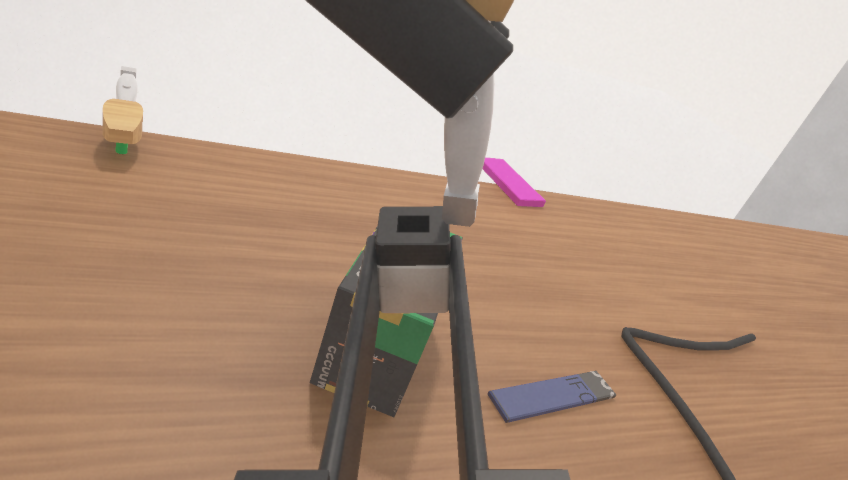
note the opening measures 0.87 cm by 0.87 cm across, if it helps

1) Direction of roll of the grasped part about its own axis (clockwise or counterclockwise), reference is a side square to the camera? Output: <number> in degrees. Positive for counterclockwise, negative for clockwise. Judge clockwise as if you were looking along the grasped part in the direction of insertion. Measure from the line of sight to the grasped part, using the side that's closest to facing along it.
-4
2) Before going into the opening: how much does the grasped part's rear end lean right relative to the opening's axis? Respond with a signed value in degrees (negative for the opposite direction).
3
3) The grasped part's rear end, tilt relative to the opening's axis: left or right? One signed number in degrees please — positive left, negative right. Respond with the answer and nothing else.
-3
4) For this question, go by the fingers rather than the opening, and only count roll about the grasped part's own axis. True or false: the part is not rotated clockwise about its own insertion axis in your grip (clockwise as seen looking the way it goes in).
False
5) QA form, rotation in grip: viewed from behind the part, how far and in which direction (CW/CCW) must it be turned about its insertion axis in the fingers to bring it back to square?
6° CCW
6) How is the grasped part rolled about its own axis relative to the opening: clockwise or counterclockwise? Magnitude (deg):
Clockwise, 9°
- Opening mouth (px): (413, 223)
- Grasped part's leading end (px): (459, 219)
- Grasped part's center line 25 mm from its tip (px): (467, 131)
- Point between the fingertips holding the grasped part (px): (480, 76)
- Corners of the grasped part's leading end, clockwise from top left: (449, 211), (472, 214), (469, 226), (446, 223)
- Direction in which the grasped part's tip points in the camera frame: [-0.04, 0.83, 0.56]
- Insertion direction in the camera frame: [0.01, 0.83, 0.55]
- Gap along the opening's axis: 1.6 mm
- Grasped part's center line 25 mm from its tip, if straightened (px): (462, 130)
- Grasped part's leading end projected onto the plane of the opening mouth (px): (459, 224)
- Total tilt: 3°
